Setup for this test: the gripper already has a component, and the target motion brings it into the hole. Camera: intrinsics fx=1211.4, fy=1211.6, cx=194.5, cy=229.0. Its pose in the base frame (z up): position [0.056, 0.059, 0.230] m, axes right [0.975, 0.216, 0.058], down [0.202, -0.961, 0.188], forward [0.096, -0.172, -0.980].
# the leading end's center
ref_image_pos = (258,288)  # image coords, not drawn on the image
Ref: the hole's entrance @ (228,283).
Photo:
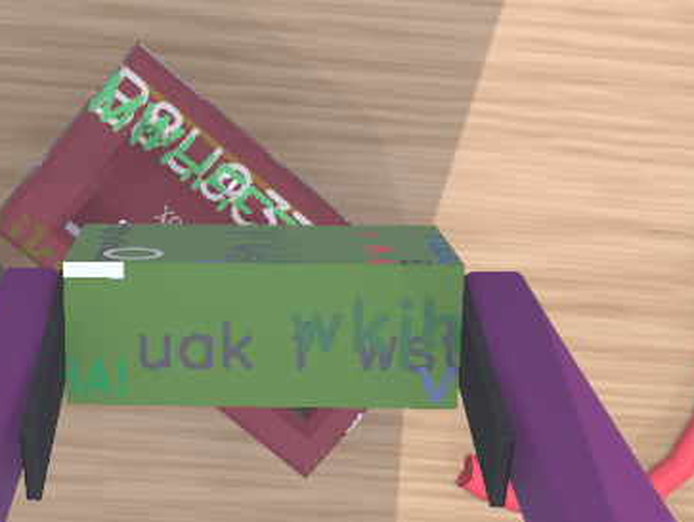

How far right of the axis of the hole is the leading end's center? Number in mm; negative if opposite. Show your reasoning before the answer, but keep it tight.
Leading end at (258,288), hole at (228,283)
Gap along the axis ≈ 18.6 mm
Pushed straight in, it lands at (247,263)
Its miss has a component of 18.3 px right
Scale that way ≈ 5.67 px/mm
Offset = 18.3 / 5.67 = 3.2 mm
Answer: 3.2
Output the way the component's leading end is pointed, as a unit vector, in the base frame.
[0.08, 0.05, -1.00]
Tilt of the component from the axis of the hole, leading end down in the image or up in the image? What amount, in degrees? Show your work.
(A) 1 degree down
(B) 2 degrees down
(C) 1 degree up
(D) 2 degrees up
Leading end at (258,288)
20 mm back along its center line: (261,326)
If it were straight, that would be at (273,321)
The difference has a component of 4.7 px down in the image
At about 6.7 px/mm, that's 4.7 / 6.7 = 0.7 mm
Its rear end leans asin(0.7 / 20) = 2° that way, so its leading end points up in the image
Answer: D
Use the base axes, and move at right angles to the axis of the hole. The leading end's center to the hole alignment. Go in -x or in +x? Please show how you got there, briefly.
Move right ≈ -3.2 mm, along [0.98, 0.22, 0.00]
Move down in the image ≈ 3.4 mm, along [0.22, -0.98, 0.00]
x: -3.2 × 0.98 + 3.4 × 0.22 = -2.4 mm
Answer: -x
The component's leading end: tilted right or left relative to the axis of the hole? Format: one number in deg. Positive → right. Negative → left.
5
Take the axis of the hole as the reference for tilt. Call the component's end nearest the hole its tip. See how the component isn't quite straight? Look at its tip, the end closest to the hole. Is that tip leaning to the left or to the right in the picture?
Right
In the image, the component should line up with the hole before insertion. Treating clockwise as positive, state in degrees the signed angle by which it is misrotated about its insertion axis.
-40°
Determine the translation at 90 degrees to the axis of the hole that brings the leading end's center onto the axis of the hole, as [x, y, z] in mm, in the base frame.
[-2.4, -4.0, 0.0]
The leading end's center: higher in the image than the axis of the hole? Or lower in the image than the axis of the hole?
higher
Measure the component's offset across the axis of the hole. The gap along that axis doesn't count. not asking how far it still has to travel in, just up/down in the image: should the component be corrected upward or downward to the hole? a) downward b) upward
a
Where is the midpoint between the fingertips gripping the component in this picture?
(260,301)
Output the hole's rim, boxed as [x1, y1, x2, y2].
[63, 132, 388, 425]
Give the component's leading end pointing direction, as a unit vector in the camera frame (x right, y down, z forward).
[0.03, -0.22, 0.97]
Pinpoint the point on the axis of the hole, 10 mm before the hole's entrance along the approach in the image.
(233,297)
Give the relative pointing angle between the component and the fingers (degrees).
17 degrees
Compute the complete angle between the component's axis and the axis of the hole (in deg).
6 degrees
